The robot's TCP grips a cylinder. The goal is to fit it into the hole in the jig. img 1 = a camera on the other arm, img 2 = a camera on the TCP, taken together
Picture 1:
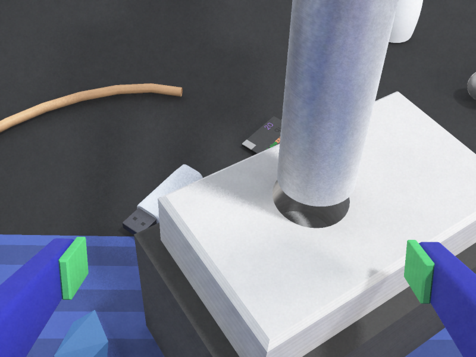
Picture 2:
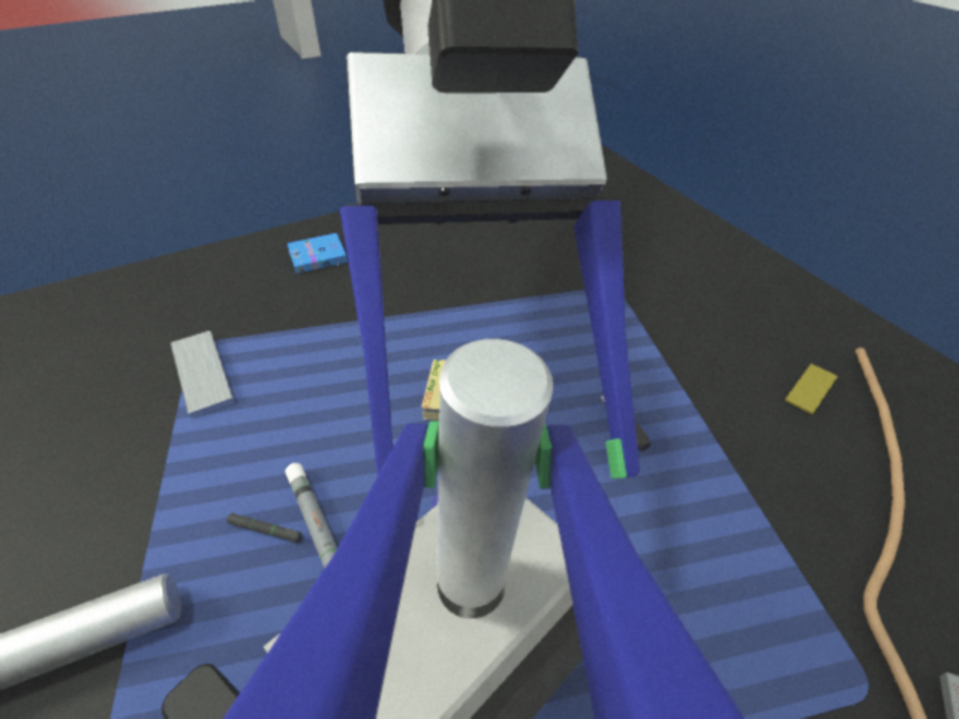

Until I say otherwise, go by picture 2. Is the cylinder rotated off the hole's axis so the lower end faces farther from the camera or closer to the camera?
farther
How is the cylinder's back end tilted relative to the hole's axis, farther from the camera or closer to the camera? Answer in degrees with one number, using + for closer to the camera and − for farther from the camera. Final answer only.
4
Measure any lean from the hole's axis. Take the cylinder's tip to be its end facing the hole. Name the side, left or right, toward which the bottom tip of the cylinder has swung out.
left
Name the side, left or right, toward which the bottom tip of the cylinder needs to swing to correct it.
right
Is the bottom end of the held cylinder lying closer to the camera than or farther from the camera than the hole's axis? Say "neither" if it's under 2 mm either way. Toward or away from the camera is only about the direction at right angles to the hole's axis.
neither
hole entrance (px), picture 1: [311, 196]
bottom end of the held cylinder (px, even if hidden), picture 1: [315, 181]
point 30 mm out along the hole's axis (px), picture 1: [329, 127]
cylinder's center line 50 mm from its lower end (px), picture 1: [339, 33]
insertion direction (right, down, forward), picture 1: [-0.07, 0.65, 0.75]
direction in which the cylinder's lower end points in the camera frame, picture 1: [-0.01, 0.72, 0.70]
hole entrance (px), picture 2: [471, 583]
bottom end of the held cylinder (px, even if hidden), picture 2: [470, 573]
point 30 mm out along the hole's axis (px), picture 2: [470, 542]
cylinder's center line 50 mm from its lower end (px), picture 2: [479, 505]
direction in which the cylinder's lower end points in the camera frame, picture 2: [-0.06, 0.66, 0.74]
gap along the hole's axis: 7.6 mm
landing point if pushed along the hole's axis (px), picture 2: [471, 583]
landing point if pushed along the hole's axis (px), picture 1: [311, 196]
